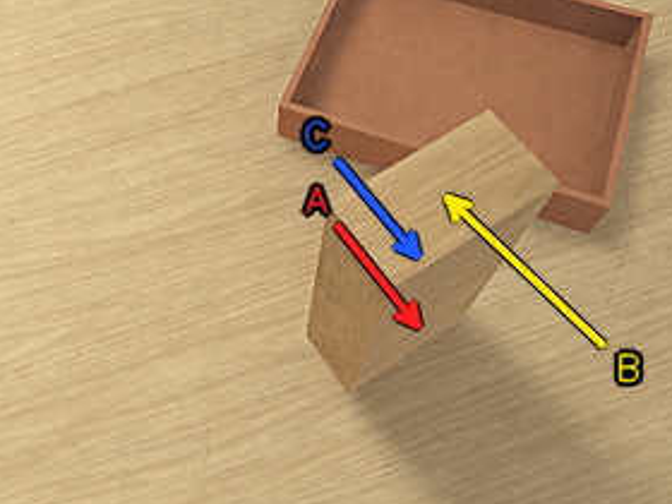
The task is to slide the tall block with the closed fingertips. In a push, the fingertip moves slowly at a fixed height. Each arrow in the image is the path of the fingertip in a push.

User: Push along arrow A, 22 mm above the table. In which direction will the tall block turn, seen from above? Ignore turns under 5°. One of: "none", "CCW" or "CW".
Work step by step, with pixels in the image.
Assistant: The push goes from (338, 226) to (417, 325).
In the image, it goes mostly down.
The center of mass is at (407, 274). Projected to the push's height, it's at (391, 309).
The push's line passes right of the center of mass.
Pushing down, right of the center of mass, turns it clockwise.
Answer: CW
